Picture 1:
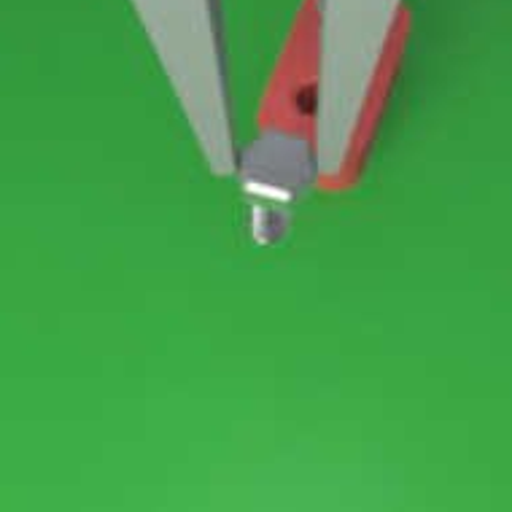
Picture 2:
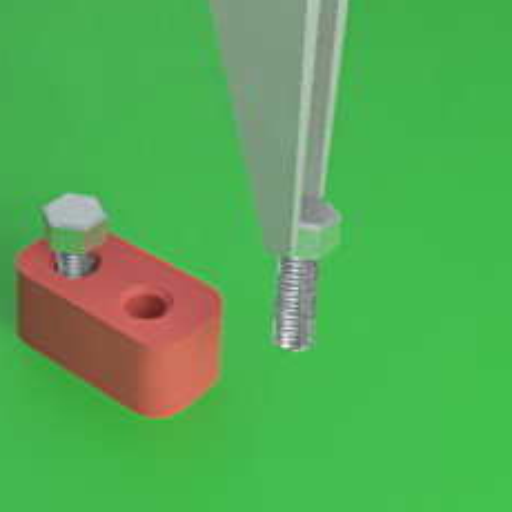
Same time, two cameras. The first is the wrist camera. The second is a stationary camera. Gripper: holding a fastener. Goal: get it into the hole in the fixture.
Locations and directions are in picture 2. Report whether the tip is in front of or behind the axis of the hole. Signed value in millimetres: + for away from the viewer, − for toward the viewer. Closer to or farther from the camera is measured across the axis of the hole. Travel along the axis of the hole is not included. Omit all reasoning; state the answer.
-20.5
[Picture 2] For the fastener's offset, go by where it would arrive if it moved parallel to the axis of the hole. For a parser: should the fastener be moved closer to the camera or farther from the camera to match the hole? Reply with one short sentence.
It should be moved farther from the camera.
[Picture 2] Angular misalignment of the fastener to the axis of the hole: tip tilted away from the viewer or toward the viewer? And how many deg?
5° toward
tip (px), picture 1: (268, 226)
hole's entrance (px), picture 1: (317, 96)
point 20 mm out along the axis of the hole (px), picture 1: (319, 49)
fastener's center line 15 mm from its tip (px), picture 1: (273, 195)
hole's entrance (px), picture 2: (146, 301)
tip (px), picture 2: (292, 340)
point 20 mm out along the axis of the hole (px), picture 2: (148, 223)
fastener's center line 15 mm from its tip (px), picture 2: (298, 274)
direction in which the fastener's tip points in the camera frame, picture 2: [-0.04, 0.94, 0.34]
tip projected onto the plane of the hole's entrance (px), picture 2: (289, 376)
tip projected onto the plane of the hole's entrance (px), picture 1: (270, 241)
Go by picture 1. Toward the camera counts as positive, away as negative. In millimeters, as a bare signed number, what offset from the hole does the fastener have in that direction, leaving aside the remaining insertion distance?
35.1
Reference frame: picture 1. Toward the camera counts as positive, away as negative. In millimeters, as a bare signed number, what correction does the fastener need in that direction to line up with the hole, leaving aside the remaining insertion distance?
-35.1
